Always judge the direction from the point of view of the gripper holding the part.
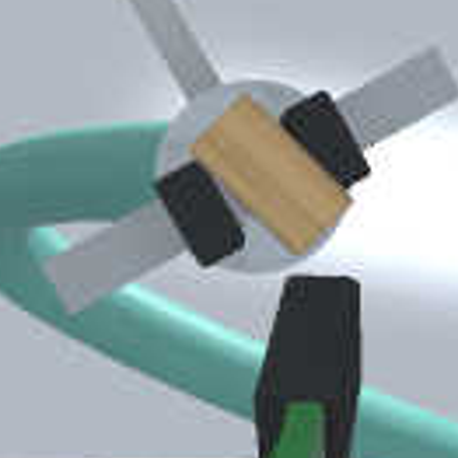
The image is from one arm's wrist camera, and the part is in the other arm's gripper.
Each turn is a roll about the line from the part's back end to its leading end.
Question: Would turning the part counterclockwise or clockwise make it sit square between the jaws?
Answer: Counterclockwise
